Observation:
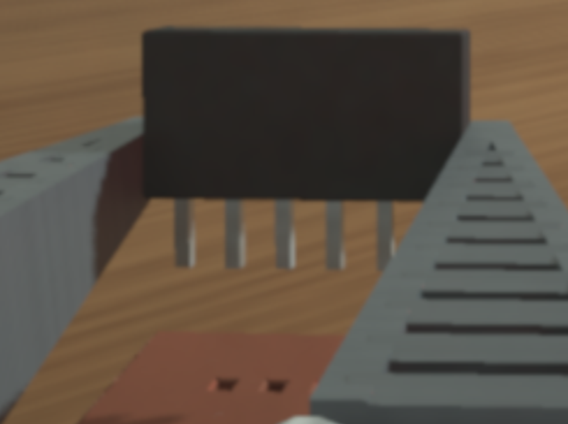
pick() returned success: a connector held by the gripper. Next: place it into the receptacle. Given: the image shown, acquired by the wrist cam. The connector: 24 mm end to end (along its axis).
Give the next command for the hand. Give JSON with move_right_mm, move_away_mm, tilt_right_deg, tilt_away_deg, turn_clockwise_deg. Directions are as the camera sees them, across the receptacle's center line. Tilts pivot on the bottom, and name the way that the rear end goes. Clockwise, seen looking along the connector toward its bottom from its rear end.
{"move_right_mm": 3.4, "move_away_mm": -4.4, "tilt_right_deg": -2, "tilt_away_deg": -8, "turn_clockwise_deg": 1}
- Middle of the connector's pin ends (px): (310, 267)
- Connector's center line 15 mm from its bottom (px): (309, 119)
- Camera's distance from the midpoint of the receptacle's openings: 13.6 cm
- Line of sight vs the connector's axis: 75 degrees
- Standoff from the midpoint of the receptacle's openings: 11.1 mm
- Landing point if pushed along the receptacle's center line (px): (314, 370)
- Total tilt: 8 degrees
